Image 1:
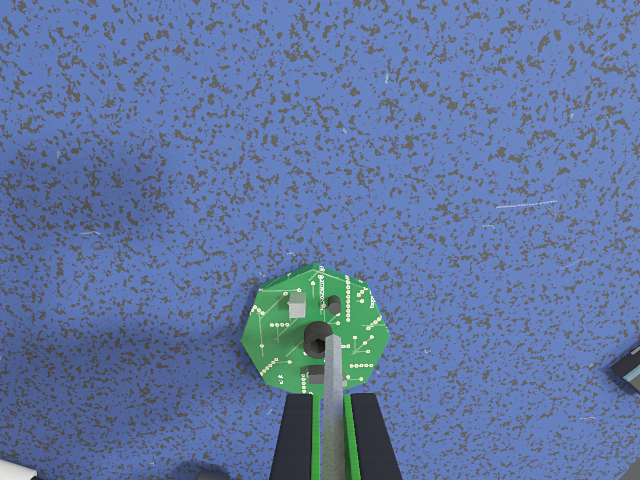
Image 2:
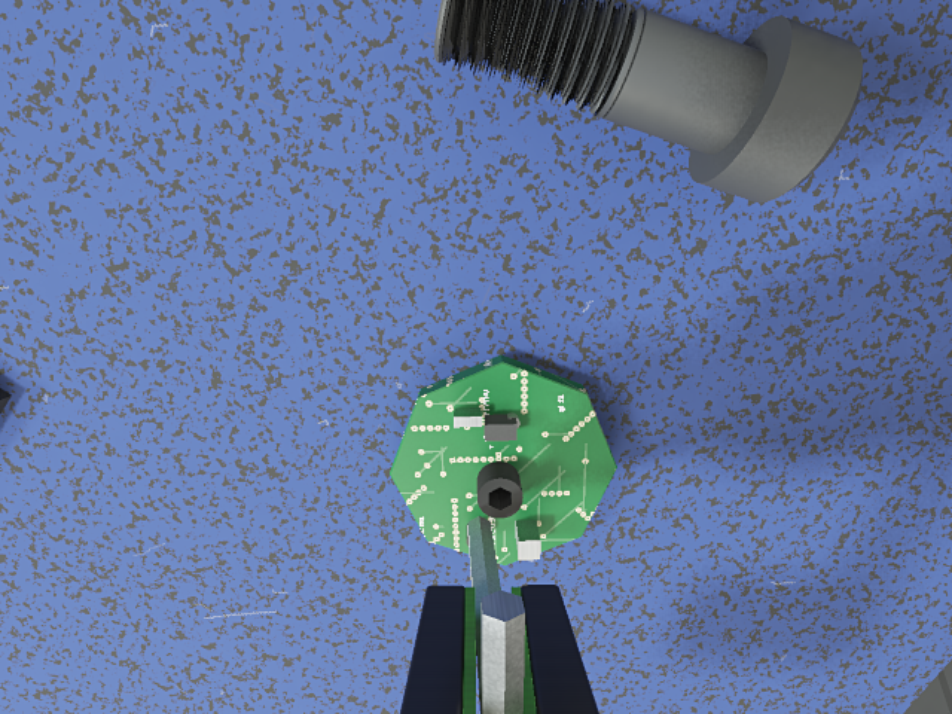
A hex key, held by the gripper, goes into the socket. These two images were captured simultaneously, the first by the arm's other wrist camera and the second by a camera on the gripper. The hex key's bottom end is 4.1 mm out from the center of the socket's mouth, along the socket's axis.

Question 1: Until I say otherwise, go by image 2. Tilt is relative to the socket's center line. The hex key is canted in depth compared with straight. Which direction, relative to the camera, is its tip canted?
Away from the camera
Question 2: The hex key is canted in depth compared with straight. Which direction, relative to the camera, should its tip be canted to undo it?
Toward the camera
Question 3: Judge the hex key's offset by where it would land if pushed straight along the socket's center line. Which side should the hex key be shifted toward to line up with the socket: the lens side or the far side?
the lens side
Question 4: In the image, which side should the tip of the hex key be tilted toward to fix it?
Right
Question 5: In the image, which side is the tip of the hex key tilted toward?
Left
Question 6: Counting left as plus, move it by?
-5.7 mm
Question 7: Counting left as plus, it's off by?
5.7 mm
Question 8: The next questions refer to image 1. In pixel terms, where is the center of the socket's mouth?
[318, 346]
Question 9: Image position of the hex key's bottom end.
[333, 340]
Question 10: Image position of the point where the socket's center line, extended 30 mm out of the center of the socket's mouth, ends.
[318, 406]
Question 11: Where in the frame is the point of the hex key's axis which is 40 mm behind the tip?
[333, 446]
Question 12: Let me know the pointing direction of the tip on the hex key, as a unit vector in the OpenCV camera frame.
[0.04, -0.40, 0.92]
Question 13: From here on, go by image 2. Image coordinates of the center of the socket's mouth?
[500, 498]
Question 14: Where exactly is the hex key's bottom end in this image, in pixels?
[479, 526]
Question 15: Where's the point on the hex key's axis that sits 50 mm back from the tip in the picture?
[498, 698]
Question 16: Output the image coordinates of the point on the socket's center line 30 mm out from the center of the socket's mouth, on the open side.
[508, 585]
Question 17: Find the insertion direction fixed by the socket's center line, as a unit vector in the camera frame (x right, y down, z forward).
[-0.01, -0.29, 0.96]
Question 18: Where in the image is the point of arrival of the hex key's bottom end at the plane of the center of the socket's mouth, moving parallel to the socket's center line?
[478, 516]
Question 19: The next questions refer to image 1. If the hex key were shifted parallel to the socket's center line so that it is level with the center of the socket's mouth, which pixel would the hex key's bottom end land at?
[332, 334]
